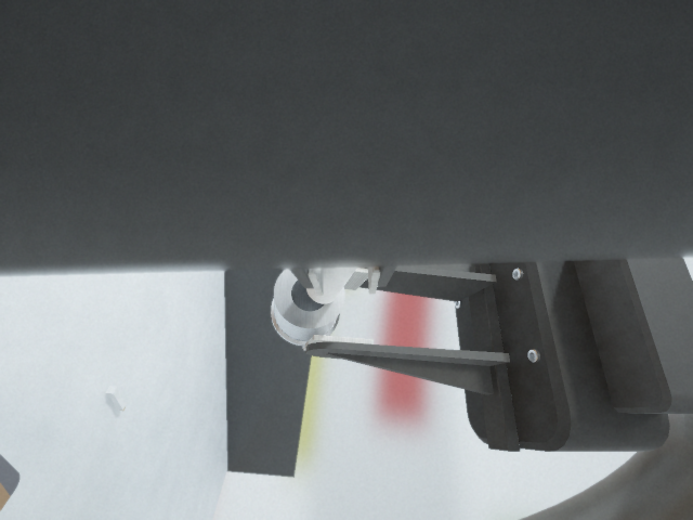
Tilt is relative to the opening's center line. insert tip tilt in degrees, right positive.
-9
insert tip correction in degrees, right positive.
9
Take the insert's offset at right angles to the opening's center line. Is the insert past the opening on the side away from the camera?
Yes
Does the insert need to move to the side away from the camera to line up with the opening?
No
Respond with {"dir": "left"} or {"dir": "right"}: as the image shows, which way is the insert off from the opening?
{"dir": "right"}
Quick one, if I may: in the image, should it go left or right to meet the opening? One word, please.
left
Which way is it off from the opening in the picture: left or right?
Right
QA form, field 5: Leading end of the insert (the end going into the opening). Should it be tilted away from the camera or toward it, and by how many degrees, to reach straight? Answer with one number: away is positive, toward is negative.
13°
